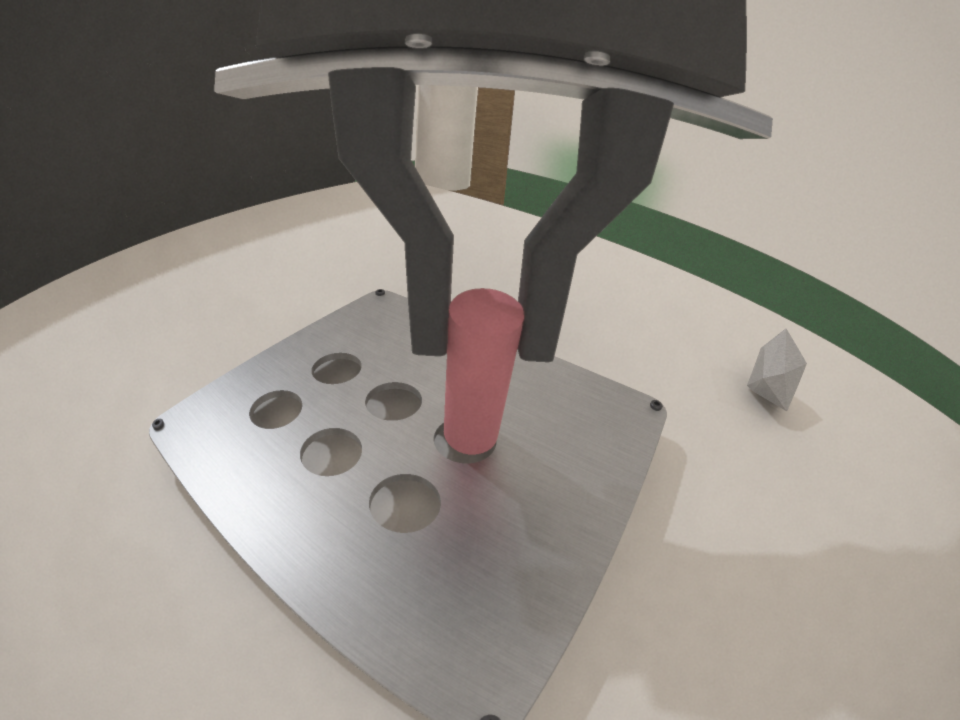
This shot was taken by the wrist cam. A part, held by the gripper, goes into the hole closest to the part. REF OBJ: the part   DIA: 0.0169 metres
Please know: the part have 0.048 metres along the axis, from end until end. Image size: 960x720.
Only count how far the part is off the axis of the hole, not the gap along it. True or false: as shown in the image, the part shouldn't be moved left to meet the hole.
False

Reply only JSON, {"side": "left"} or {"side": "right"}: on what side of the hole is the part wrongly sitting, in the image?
{"side": "right"}

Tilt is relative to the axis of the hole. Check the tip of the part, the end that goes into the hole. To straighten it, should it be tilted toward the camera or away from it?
Toward the camera

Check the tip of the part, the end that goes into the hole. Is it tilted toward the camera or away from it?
Away from it

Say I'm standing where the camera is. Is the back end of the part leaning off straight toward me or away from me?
Toward
